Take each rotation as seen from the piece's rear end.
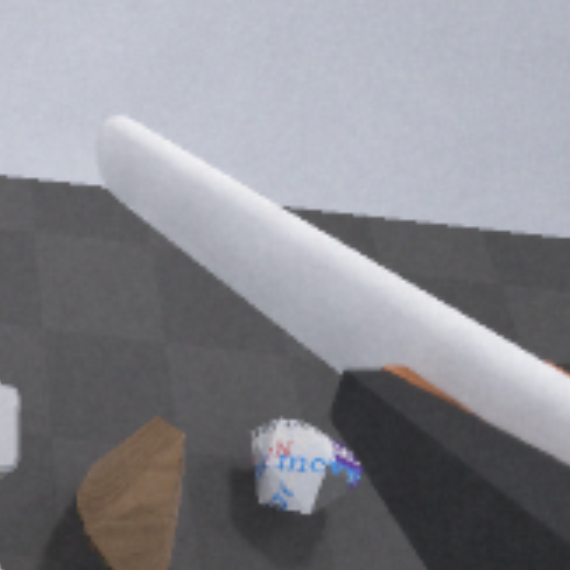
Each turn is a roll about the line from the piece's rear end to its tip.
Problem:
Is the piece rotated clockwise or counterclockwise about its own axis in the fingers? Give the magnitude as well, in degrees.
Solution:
counterclockwise, 32 degrees
